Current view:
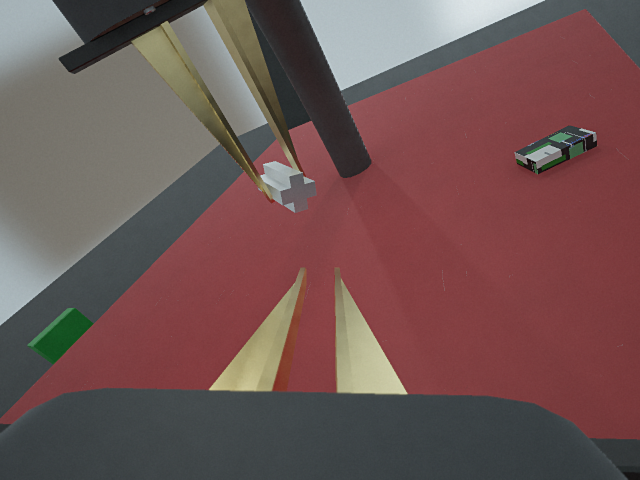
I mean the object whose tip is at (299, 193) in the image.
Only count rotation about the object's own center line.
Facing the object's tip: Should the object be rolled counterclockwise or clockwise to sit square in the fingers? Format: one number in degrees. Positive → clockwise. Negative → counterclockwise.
-19.7

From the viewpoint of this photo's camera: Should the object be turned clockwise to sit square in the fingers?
no

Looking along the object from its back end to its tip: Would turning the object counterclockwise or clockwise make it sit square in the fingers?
clockwise

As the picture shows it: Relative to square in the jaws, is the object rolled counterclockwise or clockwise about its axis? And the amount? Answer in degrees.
clockwise, 19.7°
